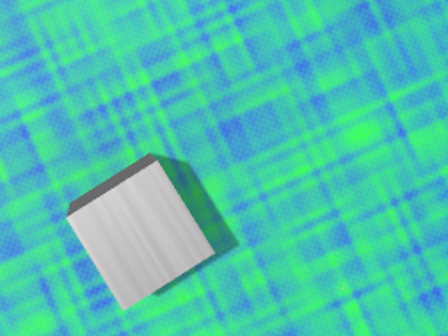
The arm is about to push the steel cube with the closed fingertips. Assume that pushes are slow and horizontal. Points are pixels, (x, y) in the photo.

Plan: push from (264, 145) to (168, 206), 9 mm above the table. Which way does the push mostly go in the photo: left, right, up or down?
left

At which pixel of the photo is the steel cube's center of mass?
(137, 226)

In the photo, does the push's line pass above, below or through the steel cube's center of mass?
Through it

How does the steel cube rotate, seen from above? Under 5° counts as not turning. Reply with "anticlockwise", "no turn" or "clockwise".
no turn
